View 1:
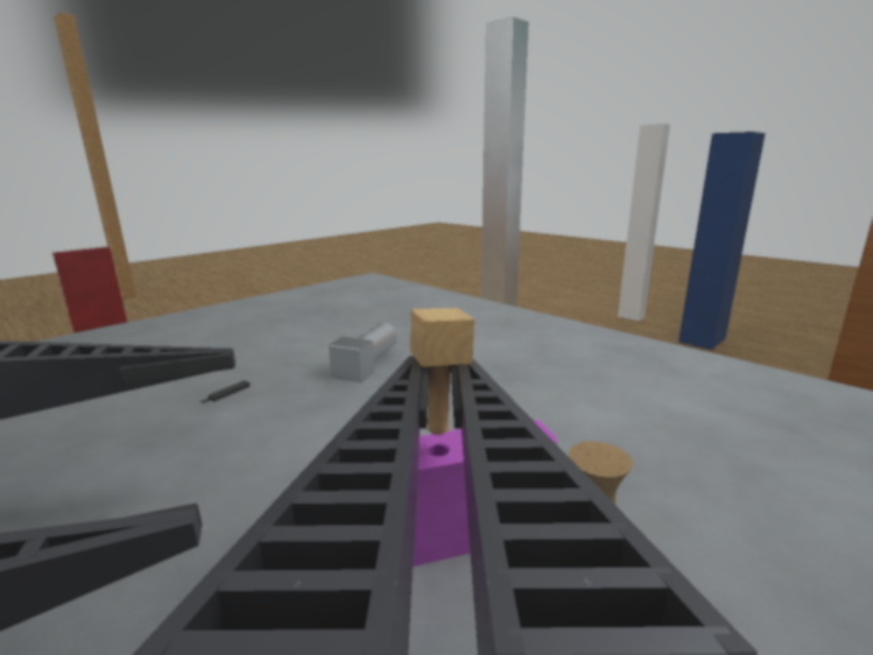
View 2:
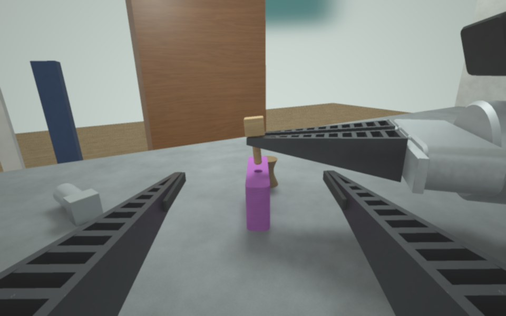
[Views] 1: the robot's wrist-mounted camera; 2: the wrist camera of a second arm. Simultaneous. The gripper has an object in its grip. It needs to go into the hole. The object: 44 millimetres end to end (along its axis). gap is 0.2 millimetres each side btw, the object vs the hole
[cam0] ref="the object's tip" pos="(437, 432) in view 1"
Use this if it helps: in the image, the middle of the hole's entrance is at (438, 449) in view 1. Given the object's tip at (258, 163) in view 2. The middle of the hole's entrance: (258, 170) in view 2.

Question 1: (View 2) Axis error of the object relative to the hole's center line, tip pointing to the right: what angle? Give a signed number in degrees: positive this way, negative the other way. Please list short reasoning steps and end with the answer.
Tip at (258, 163)
30 mm back along its center line: (255, 133)
If it were straight, that would be at (257, 133)
The difference has a component of 2.6 px to the left
At about 1.08 px/mm, that's 2.6 / 1.08 = 2.4 mm
Its upper end leans asin(2.4 / 30) = 5° that way, so its tip points to the right
=> 5

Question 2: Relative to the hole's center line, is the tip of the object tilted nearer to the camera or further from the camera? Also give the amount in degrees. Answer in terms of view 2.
Nearer, 4 deg

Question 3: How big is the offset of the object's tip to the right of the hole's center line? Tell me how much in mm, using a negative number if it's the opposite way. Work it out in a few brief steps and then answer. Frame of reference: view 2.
Tip at (258, 163), hole at (258, 170)
Gap along the axis ≈ 7.1 mm
Pushed straight in, it lands at (258, 170)
Its miss has a component of 0.0 px to the left
Scale that way ≈ 1.04 px/mm
Offset = 0.0 / 1.04 = 0.0 mm
=> 0.0

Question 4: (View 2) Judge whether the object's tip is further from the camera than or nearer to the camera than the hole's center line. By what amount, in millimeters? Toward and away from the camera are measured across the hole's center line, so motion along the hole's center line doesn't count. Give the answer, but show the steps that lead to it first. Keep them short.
View 2: tip at (258, 163), hole at (258, 170)
View 1: tip at (437, 432), hole at (438, 449)
Let g be the gap along the axis, d the offset away from view 2's camera, and s the offset to the right in view 2
s ≈ 0.0 mm
In view 2 it looks 6.6 mm out along the axis: 0.93 g + 0.36 d = 6.6
In view 1 it looks 0.0 mm across the axis (right is positive): 0.96 d + 0.28 s = 0.0
Solving: g = 7.1 mm, d = 0.0 mm
=> 0.0 mm

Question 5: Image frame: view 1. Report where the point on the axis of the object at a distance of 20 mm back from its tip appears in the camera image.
(439, 380)

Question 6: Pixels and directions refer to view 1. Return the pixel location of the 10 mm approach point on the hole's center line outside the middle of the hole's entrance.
(437, 425)

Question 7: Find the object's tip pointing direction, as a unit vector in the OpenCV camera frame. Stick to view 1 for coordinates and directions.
[-0.03, 0.97, 0.24]

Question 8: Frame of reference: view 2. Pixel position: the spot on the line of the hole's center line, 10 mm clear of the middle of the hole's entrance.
(258, 161)

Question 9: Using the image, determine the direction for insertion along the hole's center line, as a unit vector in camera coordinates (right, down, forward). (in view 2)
[0.02, 0.95, 0.31]

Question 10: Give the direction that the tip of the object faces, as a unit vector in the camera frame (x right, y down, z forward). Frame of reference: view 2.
[0.10, 0.96, 0.25]

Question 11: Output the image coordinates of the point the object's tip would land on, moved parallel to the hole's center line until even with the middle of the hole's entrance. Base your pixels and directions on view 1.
(438, 449)
